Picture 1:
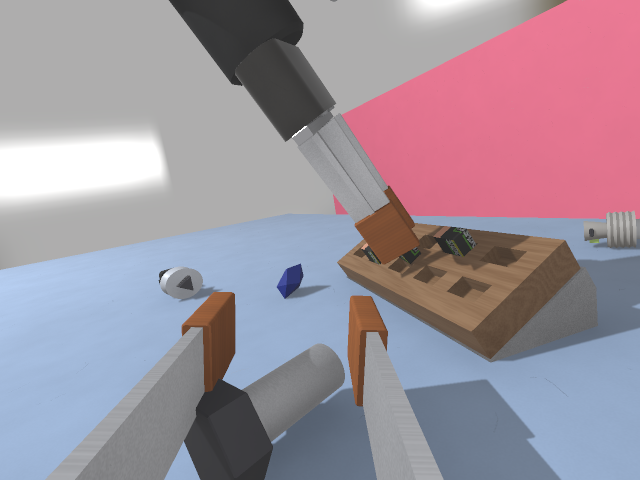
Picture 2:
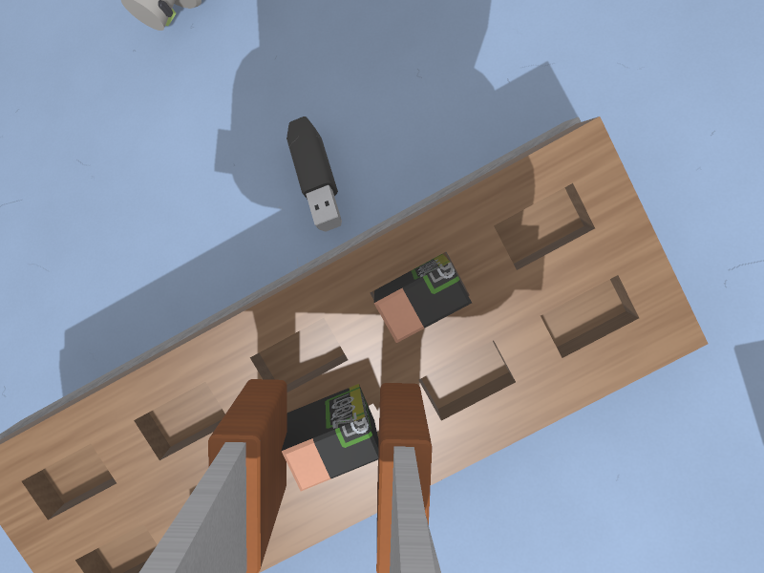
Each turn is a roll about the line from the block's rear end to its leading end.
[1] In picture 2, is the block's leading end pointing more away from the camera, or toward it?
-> Away
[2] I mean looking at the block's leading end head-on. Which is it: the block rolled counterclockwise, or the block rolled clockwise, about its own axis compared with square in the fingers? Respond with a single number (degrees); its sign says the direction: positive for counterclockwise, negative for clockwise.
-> -23
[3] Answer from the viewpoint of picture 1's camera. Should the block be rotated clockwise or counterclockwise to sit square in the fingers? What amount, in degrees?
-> Clockwise, 23°
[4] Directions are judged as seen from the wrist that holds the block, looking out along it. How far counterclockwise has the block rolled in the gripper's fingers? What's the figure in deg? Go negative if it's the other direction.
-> +23
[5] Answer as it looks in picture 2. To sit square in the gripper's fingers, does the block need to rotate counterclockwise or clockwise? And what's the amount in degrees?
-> Clockwise, 23°
